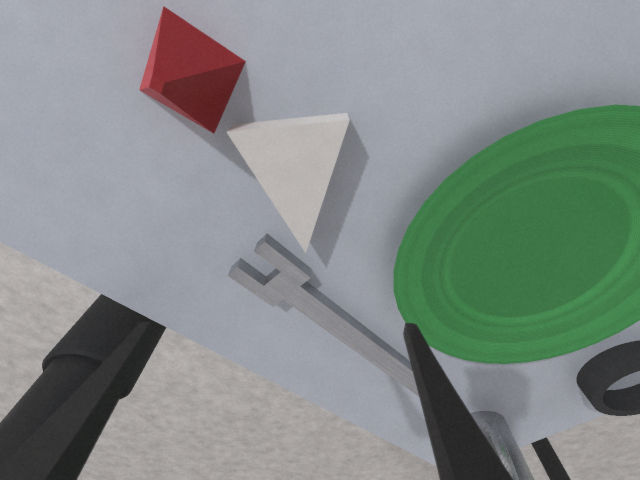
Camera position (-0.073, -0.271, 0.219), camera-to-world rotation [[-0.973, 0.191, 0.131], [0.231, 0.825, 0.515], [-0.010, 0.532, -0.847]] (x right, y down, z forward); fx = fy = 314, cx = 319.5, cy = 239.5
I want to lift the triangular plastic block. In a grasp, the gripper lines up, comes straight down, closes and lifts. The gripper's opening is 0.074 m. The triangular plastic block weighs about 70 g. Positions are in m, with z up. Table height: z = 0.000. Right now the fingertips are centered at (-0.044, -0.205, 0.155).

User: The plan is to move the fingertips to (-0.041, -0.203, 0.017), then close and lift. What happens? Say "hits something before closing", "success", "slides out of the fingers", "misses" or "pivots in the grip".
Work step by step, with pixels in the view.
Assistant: Open fingertips: (244, 173) and (355, 173)
Their height above the table: 0.017 m
Way in: clear.
The fingers overlap it by 0.004 m from their tips.
Width at the pads: 0.051 m
Once gripped, the pads press on it about 20° from head-on.
Weight: about 70 g
Center of mass: (295, 169), 0.001 m horizontally from the middle of where it's gripped
The pads can hold that.
Answer: success

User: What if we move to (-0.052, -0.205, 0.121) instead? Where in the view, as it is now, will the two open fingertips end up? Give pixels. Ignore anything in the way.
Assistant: (213, 256) and (406, 256)

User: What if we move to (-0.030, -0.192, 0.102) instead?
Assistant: (191, 264) and (350, 264)

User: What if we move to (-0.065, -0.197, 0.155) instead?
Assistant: (230, 334) and (478, 335)
